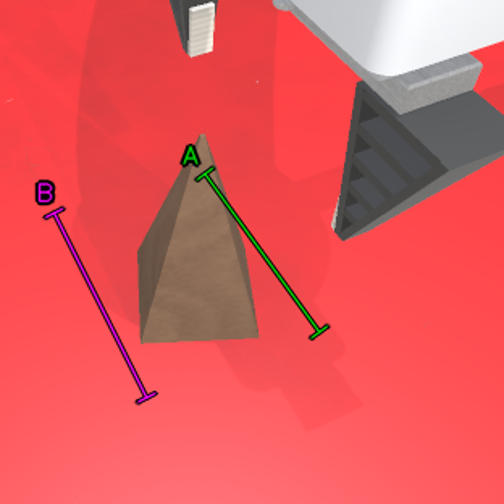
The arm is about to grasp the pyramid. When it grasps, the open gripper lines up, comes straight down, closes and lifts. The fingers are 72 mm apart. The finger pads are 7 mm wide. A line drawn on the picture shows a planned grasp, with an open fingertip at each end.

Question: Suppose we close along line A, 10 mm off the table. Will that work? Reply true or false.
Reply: false
